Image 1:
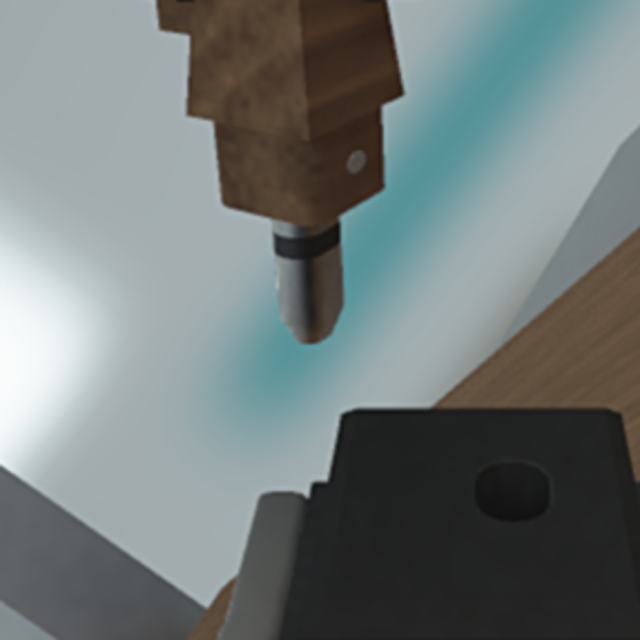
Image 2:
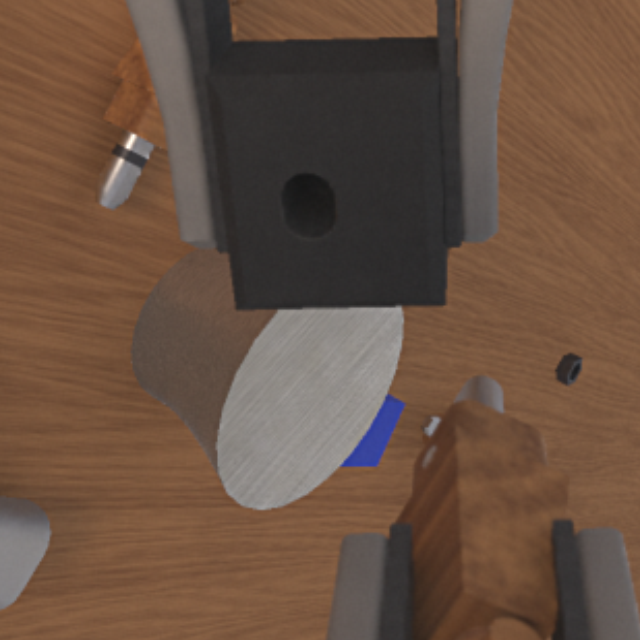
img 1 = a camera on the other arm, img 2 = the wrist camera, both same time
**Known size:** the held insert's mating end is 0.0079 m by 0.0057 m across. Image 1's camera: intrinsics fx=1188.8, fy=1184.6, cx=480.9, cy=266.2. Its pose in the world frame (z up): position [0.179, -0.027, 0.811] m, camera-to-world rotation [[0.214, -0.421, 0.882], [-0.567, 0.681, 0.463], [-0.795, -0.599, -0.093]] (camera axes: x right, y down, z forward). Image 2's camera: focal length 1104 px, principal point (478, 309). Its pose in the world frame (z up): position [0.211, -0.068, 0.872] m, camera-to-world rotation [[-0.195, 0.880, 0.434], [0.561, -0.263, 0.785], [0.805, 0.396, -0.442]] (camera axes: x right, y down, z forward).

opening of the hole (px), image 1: (512, 488)
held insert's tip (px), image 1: (314, 334)
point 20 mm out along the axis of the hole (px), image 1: (515, 287)
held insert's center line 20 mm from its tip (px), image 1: (302, 162)
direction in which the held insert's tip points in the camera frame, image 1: [0.00, 0.90, 0.43]
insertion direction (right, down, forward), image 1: [0.00, 0.90, 0.43]
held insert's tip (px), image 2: (477, 388)
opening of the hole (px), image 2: (308, 206)
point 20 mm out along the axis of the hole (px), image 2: (285, 271)
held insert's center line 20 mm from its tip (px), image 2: (479, 472)
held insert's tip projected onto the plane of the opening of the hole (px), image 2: (477, 385)
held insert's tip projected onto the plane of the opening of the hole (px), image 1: (314, 341)
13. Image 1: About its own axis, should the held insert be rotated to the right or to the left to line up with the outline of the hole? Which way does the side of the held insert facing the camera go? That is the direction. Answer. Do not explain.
right
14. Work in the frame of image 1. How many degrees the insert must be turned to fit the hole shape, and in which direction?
29.5° counterclockwise
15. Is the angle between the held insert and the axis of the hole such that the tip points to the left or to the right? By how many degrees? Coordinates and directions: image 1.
0.0°
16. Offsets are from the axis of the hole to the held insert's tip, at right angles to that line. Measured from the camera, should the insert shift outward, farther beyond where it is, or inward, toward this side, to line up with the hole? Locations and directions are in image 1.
Inward
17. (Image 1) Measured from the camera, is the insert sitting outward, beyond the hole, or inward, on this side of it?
Outward
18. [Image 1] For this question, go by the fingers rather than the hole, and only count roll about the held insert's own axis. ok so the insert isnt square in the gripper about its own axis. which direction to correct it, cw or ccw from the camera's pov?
ccw
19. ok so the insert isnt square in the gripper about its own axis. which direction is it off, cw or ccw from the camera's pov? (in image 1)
cw
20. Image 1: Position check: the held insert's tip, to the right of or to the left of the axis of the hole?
left
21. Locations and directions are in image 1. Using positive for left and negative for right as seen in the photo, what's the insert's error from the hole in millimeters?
+19 mm
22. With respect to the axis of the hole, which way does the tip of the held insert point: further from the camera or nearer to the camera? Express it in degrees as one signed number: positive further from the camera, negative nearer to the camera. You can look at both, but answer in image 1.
0.0
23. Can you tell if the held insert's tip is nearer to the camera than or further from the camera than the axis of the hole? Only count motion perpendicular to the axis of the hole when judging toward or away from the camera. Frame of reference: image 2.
further
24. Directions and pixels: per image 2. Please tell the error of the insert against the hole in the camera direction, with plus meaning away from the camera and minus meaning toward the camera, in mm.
+23 mm
